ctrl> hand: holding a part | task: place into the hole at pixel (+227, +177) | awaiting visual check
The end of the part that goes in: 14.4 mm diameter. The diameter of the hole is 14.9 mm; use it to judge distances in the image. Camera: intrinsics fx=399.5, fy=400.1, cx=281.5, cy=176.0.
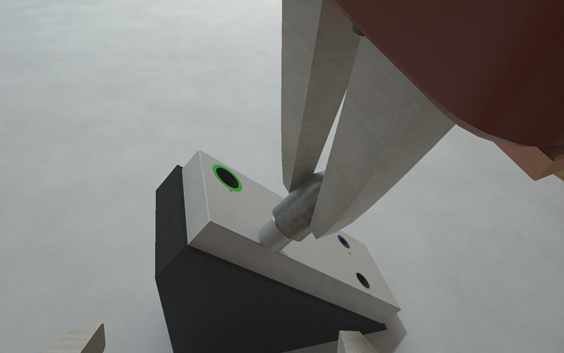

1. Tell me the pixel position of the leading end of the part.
[266, 242]

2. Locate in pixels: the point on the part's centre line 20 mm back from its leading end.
[297, 215]

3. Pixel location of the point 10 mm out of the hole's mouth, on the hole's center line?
[239, 164]

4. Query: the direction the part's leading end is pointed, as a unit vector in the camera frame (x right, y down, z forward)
[-0.70, 0.64, 0.31]

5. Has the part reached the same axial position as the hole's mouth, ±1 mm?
Yes

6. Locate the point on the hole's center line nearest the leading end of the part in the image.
[228, 177]

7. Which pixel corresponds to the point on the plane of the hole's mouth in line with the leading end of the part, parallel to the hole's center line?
[265, 242]

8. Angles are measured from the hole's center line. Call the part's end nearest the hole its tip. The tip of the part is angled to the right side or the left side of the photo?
It is angled to the left side.

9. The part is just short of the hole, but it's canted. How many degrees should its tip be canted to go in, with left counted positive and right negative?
-3°

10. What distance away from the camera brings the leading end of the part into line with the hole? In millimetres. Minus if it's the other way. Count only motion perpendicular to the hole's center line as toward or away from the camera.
23

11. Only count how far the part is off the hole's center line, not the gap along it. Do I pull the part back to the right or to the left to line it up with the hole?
left

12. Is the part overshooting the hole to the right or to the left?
right
